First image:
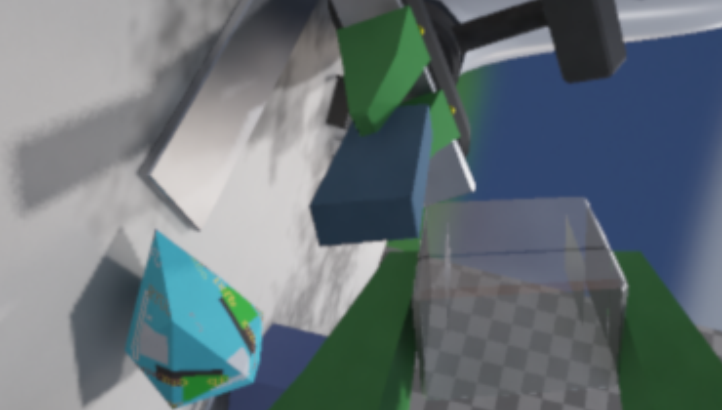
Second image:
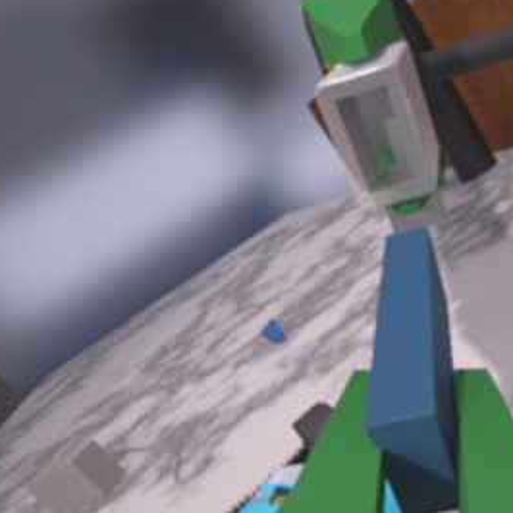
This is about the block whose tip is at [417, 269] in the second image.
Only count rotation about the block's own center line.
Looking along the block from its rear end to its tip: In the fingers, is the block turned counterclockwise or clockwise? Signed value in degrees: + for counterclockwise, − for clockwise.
14
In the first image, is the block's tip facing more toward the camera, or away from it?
toward
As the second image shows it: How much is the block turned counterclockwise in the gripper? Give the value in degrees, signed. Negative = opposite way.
14
